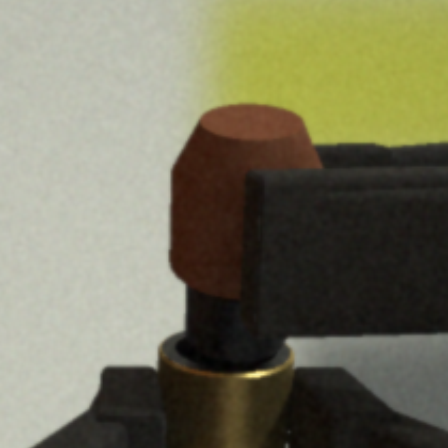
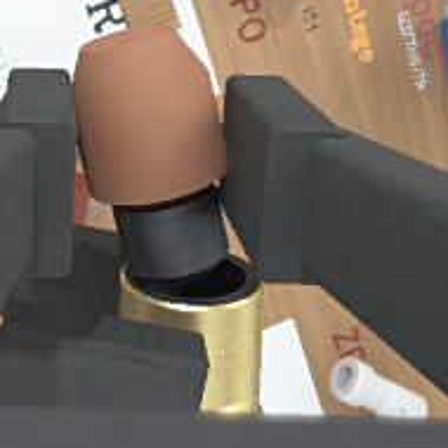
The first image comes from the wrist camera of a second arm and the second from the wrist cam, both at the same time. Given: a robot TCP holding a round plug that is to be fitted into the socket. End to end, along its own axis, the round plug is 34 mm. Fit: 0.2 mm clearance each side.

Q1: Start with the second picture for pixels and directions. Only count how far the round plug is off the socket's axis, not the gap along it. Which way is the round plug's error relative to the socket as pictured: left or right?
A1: Left
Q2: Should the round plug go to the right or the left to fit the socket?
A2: It should go to the right.
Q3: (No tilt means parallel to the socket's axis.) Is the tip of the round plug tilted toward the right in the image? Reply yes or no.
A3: yes
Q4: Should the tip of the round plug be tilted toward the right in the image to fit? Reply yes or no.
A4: no
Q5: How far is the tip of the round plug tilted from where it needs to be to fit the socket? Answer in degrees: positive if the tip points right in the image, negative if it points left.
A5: +13.8°
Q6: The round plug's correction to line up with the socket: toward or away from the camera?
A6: Away
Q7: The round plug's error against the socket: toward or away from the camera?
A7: Toward
